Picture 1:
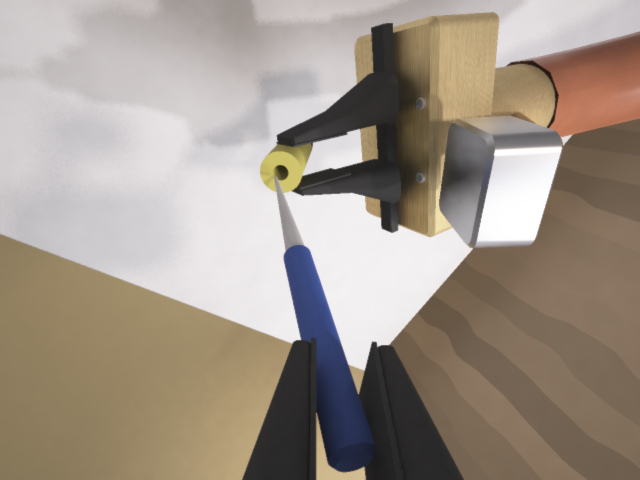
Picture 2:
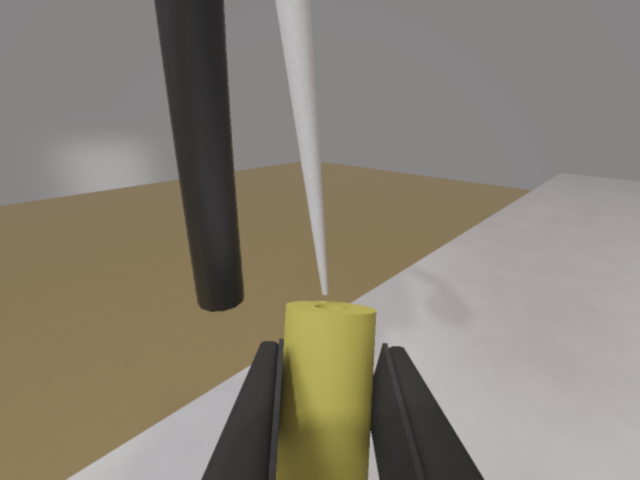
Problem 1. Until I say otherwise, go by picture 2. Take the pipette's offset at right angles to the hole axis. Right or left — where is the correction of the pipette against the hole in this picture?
Right
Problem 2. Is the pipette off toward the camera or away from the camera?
away from the camera
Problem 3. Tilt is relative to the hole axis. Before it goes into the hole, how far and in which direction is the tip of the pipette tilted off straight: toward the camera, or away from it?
16° away from the camera
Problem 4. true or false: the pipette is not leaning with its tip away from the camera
false
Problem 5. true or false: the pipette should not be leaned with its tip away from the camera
true
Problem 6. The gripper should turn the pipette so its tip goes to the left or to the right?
So the tip goes to the left.
